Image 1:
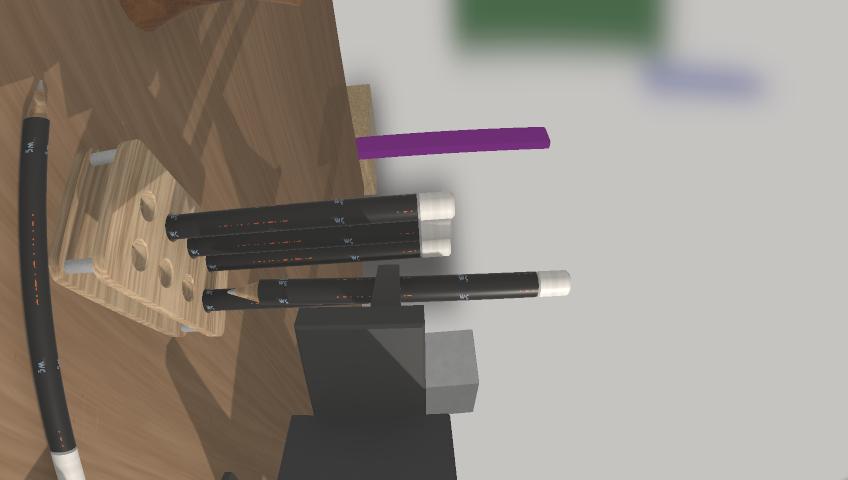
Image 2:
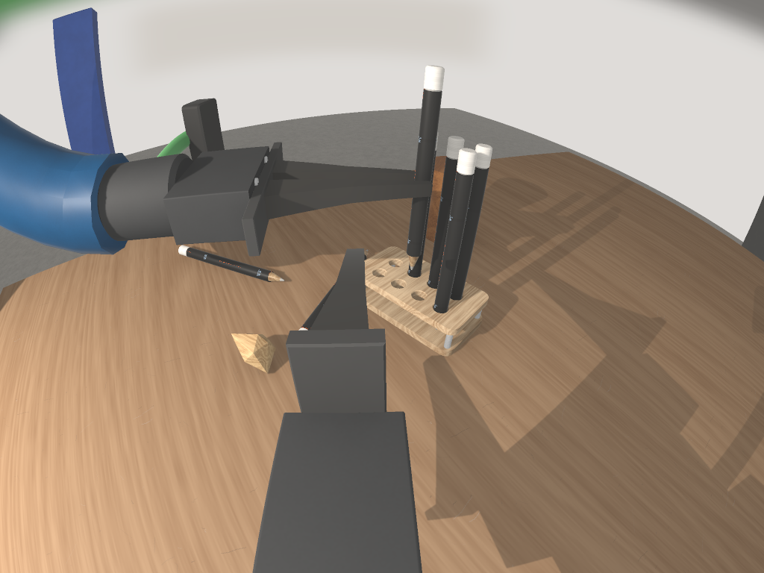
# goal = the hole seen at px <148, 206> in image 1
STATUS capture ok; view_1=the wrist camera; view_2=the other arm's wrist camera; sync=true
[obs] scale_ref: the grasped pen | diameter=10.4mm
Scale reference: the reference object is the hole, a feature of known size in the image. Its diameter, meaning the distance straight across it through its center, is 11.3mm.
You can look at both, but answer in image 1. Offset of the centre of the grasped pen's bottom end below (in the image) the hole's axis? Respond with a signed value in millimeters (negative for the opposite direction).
37

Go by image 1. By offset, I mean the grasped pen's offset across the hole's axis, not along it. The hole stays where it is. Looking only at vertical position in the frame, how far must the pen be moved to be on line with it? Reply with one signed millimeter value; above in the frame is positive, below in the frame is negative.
+37 mm

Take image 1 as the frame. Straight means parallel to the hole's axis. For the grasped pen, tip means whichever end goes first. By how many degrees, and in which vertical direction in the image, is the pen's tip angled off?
2° up

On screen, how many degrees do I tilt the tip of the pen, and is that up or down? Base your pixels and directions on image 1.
2°, down

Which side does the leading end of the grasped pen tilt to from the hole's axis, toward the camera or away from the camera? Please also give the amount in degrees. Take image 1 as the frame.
toward, 1 deg

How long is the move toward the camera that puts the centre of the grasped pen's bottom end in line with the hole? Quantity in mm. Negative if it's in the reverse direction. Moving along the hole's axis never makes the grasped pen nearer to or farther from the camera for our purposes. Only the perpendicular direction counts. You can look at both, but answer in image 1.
21

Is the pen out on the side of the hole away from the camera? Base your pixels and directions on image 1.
Yes

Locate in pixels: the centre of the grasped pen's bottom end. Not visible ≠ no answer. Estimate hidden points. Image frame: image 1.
[228, 292]

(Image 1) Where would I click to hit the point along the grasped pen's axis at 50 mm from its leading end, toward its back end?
[345, 290]

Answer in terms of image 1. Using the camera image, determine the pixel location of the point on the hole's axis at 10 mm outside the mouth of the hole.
[169, 203]

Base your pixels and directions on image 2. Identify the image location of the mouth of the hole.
[395, 262]

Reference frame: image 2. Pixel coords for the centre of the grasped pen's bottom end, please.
[411, 269]

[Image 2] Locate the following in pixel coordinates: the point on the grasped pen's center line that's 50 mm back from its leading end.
[419, 208]

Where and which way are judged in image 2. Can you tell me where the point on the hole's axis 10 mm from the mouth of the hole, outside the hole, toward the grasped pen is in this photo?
[396, 253]

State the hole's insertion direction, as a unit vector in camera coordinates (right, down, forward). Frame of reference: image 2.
[-0.05, 0.80, 0.60]

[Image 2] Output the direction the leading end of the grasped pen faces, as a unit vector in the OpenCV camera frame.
[-0.06, 0.77, 0.64]

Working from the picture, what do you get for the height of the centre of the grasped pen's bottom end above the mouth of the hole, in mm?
23 mm

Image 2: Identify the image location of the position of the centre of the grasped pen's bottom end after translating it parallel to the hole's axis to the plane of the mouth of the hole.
[408, 294]

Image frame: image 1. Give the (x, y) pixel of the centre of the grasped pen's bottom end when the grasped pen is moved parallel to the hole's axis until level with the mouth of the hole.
[180, 294]

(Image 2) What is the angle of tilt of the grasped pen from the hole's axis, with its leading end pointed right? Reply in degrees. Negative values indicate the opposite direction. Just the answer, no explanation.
0
